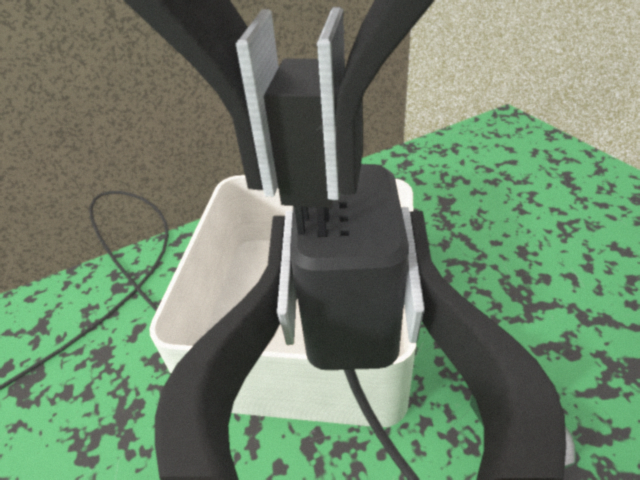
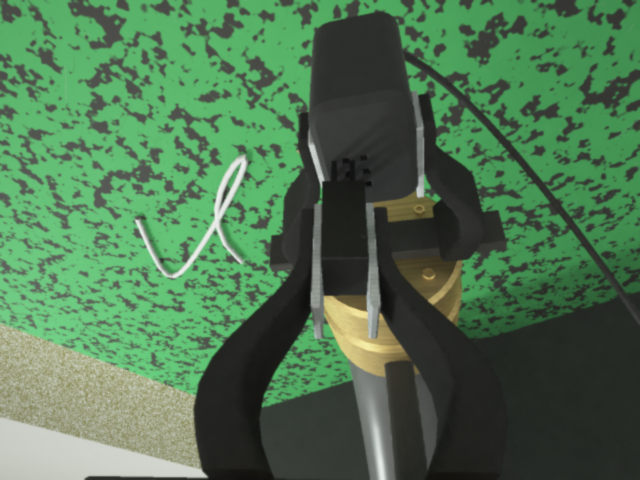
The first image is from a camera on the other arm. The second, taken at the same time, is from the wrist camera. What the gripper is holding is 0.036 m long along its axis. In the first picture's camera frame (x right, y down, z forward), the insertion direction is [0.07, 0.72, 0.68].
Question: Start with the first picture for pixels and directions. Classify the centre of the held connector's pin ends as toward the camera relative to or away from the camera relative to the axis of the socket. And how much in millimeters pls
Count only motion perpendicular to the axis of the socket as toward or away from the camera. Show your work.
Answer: The first picture: tip at [315, 219], socket at [333, 218]
The second picture: tip at [343, 175], socket at [357, 173]
Let g be the gap along the axis, d the offset away from the first picture's camera, and s the offset to the right in the first picture
s ≈ -4.3 mm
In the first picture it looks 0.2 mm out along the axis: 0.76 g + 0.65 d + 0.02 s = 0.2
In the second picture it looks 0.5 mm out along the axis: 0.68 g - 0.72 d - 0.12 s = 0.5
Solving: g = 0.2 mm, d = 0.2 mm
=> 0.2 mm away
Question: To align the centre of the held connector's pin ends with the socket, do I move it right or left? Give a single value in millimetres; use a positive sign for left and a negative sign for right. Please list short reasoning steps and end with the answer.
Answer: Tip at [315, 219], socket at [333, 218]
Gap along the axis ≈ 0.1 mm
Pushed straight in, it lands at [315, 219]
Its miss has a component of 17.6 px left
Scale that way ≈ 4.09 px/mm
Offset = 17.6 / 4.09 = 4.3 mm
=> -4.3
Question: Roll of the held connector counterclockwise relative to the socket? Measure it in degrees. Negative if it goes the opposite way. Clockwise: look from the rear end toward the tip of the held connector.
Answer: -9
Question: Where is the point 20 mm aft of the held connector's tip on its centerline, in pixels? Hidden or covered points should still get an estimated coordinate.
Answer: [308, 148]
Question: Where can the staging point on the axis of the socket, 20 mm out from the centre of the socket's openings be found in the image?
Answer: [328, 148]
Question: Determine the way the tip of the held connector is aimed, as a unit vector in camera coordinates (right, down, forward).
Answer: [0.07, 0.72, 0.68]
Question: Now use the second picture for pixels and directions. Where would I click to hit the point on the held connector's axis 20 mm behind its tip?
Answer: [344, 227]
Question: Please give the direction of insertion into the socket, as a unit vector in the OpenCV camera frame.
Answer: [0.03, -0.78, 0.63]
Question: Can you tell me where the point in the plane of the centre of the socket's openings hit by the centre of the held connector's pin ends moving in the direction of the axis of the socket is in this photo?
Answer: [343, 175]
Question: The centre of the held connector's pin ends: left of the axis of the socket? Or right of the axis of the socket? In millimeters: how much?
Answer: 4.2 mm left
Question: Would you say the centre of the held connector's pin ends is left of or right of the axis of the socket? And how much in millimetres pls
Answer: 4.2 mm left
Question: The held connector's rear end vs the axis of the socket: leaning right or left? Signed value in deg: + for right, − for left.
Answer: 0
